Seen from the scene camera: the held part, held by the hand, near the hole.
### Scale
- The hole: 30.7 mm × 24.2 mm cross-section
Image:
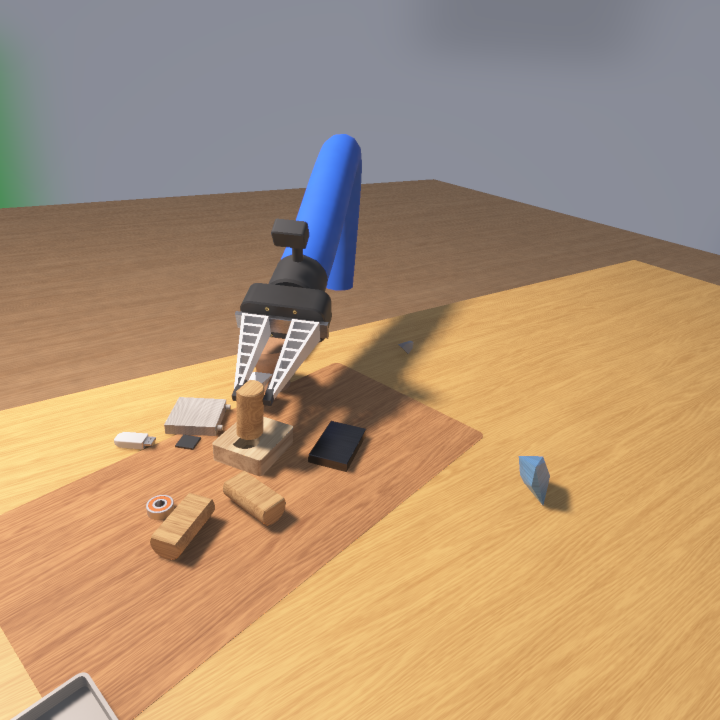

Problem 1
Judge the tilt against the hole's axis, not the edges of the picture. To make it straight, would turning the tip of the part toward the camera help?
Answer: Yes

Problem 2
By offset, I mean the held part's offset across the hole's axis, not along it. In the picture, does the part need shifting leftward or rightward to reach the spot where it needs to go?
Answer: It needs shifting leftward.

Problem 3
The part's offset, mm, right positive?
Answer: 4.2 mm

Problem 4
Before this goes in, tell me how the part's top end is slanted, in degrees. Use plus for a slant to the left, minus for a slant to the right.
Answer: -2°

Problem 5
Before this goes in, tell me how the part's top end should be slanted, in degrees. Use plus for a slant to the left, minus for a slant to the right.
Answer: +2°

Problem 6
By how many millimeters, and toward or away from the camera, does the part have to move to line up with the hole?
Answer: 5.2 mm toward the camera.

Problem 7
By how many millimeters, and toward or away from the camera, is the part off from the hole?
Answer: 5.2 mm away from the camera.
